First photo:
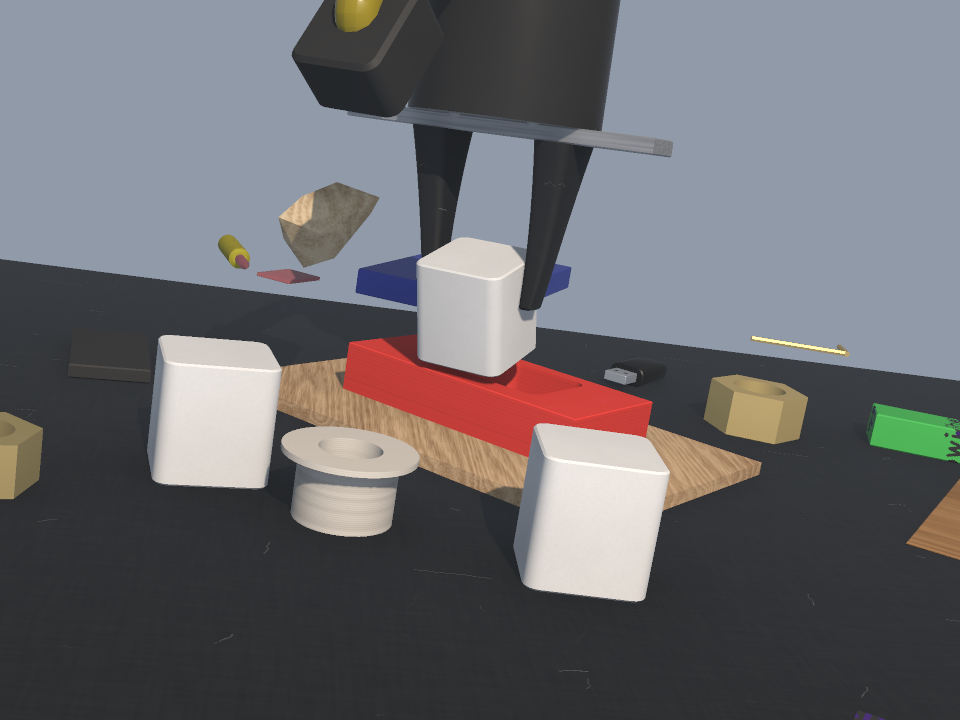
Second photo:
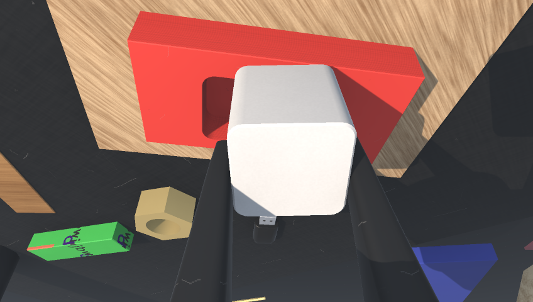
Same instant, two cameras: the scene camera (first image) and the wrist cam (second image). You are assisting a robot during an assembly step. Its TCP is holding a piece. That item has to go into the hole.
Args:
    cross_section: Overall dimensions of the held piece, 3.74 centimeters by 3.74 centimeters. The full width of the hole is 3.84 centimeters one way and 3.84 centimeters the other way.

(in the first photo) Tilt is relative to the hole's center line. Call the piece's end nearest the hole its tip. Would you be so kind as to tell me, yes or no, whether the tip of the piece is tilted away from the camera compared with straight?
Yes
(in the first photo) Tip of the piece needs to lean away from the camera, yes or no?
No
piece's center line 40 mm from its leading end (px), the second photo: (290, 173)
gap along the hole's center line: 7.9 mm
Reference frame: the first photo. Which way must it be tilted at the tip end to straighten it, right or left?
left
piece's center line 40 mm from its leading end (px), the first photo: (478, 258)
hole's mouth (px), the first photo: (522, 377)
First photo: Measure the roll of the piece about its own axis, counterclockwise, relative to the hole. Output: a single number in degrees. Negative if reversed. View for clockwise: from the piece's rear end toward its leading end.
9
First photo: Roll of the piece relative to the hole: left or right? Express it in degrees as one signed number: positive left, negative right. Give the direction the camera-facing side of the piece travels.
-9
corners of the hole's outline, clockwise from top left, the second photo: (202, 74), (298, 86), (281, 146), (202, 138)
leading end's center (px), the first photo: (477, 352)
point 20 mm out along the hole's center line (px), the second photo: (243, 149)
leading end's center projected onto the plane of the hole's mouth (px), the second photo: (283, 95)
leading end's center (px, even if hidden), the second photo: (284, 108)
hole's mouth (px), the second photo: (246, 114)
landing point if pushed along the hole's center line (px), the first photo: (474, 371)
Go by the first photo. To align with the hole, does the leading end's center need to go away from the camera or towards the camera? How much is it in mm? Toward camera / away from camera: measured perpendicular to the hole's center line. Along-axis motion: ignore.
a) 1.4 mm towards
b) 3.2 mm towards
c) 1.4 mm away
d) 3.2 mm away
d
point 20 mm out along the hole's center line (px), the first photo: (530, 329)
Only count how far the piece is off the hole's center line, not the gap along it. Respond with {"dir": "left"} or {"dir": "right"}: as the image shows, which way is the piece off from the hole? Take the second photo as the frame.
{"dir": "right"}
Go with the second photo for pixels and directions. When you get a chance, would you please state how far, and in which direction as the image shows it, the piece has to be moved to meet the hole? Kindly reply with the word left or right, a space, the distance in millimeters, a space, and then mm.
left 15.8 mm
